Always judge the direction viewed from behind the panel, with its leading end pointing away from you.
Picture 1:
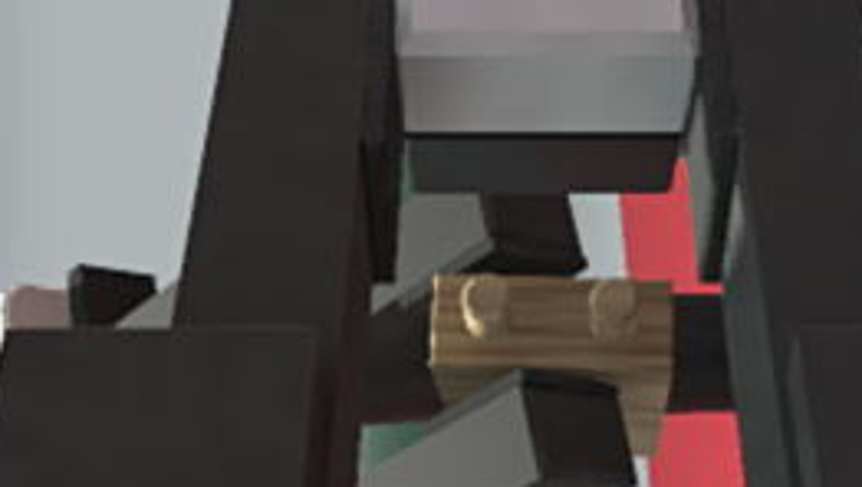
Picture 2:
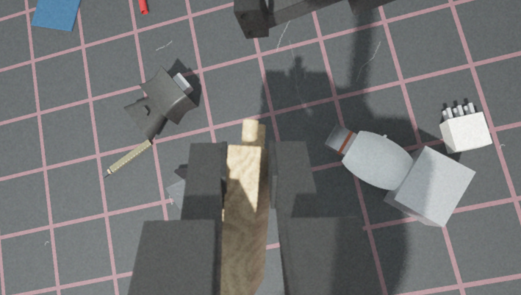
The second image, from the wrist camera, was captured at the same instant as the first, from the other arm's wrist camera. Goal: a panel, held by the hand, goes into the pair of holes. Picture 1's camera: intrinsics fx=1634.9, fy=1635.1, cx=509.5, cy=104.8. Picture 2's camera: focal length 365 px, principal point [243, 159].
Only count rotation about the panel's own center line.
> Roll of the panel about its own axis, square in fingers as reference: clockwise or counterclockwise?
counterclockwise

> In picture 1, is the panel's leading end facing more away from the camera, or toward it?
toward
